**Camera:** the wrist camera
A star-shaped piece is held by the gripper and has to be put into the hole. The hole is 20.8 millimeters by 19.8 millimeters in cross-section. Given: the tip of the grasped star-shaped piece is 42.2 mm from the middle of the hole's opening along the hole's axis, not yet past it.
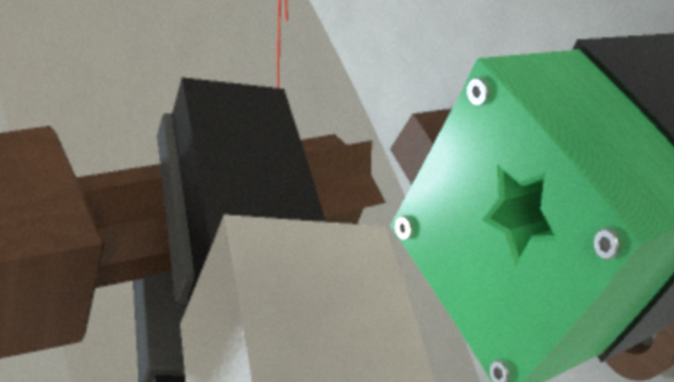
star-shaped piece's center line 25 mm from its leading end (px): (251, 200)
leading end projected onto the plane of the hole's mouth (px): (490, 153)
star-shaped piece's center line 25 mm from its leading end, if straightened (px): (251, 196)
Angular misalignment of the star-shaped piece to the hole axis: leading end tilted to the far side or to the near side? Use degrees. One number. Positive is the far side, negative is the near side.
0
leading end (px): (354, 178)
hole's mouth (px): (519, 212)
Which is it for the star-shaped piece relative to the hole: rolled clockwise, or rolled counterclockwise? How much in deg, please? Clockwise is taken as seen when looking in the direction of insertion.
0 degrees
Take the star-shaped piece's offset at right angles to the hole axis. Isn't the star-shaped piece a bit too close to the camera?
No
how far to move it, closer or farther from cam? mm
closer, 5.3 mm
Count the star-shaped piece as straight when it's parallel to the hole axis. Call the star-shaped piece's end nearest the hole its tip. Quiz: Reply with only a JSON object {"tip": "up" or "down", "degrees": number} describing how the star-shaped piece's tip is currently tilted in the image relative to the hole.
{"tip": "up", "degrees": 2}
